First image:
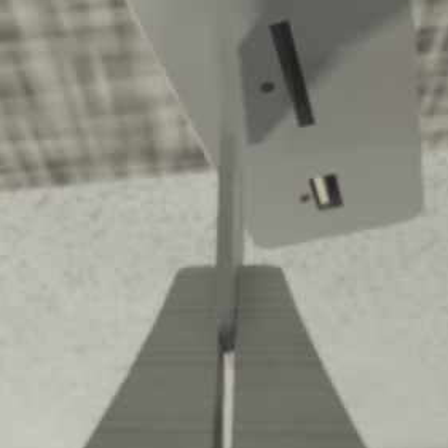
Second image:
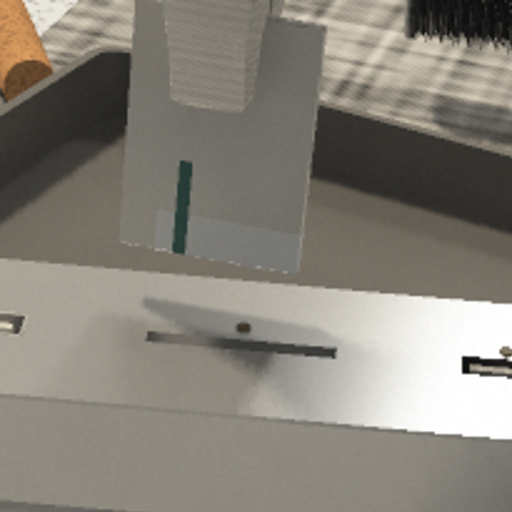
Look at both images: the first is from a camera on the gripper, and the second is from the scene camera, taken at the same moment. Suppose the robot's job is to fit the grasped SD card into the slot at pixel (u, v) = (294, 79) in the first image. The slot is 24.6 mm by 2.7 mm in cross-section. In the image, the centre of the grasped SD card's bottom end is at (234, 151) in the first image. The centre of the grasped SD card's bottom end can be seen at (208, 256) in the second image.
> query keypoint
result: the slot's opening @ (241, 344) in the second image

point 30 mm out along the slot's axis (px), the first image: (320, 258)
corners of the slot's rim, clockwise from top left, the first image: (268, 25), (288, 20), (315, 124), (299, 128)
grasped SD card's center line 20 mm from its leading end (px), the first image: (231, 266)
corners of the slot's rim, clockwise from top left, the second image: (147, 331), (336, 348), (336, 358), (145, 341)
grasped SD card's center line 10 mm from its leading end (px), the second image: (215, 183)
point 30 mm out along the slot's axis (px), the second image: (257, 124)
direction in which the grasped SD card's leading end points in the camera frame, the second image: [-0.11, 0.84, 0.53]
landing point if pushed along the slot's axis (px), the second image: (206, 299)
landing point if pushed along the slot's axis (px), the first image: (230, 118)
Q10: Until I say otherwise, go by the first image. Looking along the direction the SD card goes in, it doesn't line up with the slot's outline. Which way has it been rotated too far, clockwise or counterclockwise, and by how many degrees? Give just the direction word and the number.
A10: clockwise 10
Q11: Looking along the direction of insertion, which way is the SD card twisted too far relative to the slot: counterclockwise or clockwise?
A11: clockwise
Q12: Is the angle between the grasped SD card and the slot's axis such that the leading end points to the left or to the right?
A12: right
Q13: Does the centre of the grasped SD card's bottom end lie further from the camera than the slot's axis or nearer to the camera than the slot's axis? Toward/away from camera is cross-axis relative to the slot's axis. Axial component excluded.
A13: further
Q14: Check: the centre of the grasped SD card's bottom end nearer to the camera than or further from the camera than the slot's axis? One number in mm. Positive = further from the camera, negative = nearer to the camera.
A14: 6.9
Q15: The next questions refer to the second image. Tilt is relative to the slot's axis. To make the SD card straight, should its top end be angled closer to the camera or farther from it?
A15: It should be angled closer to the camera.
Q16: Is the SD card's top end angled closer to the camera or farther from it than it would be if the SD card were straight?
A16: It's angled farther from the camera.
